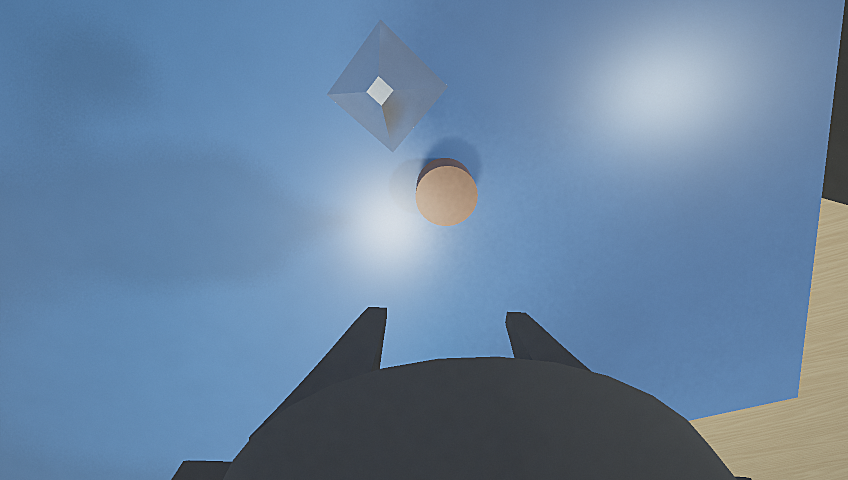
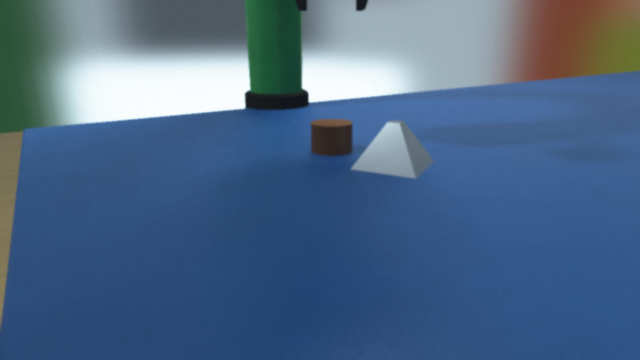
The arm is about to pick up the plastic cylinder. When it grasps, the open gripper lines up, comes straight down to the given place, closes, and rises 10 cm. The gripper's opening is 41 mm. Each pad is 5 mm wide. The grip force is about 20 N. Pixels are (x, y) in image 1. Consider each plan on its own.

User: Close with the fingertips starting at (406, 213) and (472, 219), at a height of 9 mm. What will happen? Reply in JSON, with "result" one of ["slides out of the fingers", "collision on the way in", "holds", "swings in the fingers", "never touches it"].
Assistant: {"result": "slides out of the fingers"}

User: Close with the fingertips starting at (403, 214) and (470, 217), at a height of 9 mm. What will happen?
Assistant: A finger catches its edge, and pushes it aside.

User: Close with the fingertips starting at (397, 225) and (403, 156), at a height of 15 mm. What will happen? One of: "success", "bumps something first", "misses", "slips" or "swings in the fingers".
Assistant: misses

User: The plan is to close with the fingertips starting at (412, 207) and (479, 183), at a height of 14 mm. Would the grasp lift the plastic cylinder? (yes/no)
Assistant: yes

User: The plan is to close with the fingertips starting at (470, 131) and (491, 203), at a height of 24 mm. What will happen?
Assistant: The fingers miss it, and close on air.

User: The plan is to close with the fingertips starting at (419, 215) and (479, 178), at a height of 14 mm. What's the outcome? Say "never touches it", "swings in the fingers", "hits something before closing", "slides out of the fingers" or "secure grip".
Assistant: secure grip

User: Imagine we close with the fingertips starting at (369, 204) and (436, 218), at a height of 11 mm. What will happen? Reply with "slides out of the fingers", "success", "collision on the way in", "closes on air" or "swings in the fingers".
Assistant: collision on the way in

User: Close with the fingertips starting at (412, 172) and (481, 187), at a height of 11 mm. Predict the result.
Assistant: It's held firmly, and lifts cleanly.

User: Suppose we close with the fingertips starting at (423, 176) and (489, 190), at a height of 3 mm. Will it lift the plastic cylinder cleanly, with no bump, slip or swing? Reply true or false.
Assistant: false

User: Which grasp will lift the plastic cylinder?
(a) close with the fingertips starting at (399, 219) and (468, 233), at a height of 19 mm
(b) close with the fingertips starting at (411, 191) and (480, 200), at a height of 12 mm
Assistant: (b)
